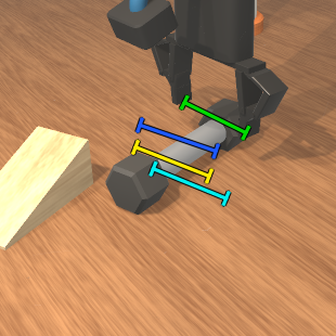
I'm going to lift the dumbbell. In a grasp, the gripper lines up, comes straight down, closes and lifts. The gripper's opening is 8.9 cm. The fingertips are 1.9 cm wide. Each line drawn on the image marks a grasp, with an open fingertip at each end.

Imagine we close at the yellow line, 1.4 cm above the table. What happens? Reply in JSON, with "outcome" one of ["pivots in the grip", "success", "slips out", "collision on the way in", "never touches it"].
{"outcome": "success"}
